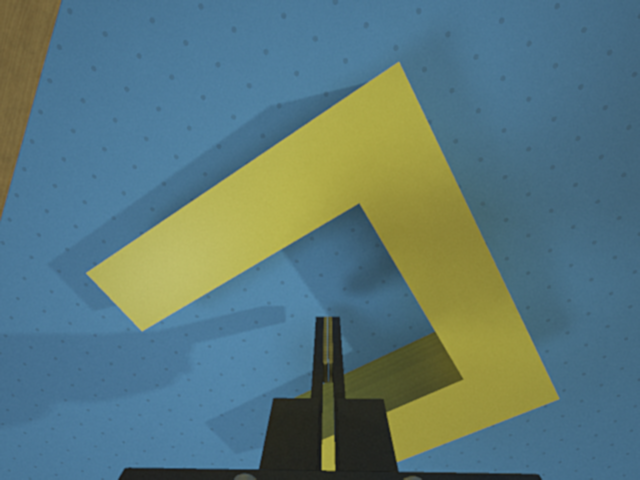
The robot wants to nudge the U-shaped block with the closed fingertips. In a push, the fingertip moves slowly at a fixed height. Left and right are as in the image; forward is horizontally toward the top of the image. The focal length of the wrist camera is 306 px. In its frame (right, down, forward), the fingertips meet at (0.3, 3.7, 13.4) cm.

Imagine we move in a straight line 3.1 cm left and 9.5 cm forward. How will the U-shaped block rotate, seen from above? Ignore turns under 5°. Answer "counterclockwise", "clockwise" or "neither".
clockwise

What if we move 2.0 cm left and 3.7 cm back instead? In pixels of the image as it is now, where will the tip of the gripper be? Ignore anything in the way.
(285, 390)

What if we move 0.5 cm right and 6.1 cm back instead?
(335, 427)

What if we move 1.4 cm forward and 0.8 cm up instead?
(328, 307)

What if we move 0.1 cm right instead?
(329, 325)
